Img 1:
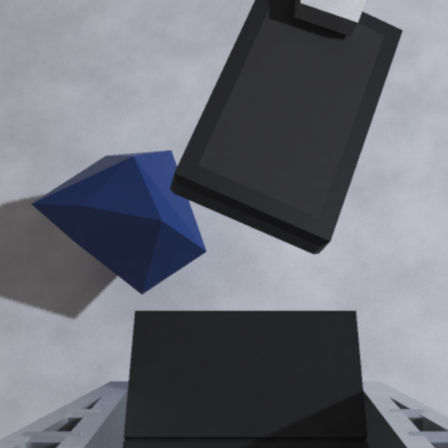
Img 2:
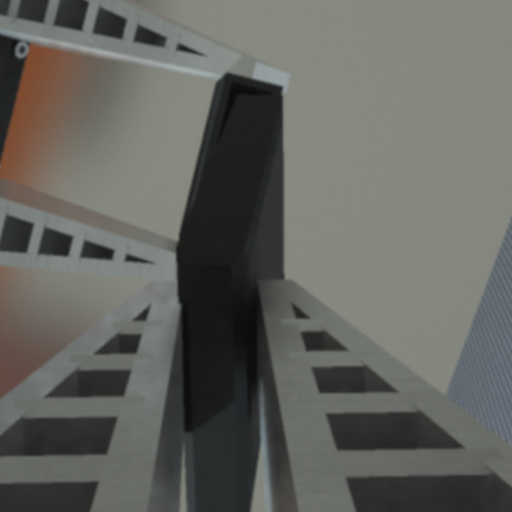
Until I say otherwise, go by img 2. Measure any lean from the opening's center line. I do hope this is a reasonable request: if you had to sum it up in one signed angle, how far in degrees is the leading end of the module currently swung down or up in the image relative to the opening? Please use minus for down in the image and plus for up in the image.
+18°
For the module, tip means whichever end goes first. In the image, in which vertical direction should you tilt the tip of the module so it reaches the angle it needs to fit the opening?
Down
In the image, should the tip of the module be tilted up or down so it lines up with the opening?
down
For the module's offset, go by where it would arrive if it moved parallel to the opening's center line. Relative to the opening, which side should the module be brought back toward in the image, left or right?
Left
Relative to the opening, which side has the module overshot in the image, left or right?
Right
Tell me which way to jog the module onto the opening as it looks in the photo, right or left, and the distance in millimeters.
Left, 3.8 millimeters
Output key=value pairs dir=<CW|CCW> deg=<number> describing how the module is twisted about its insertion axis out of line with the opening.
dir=CCW deg=14
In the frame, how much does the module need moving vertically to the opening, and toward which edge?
1.2 mm, toward the top edge
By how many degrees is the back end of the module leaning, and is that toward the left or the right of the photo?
10°, toward the left.
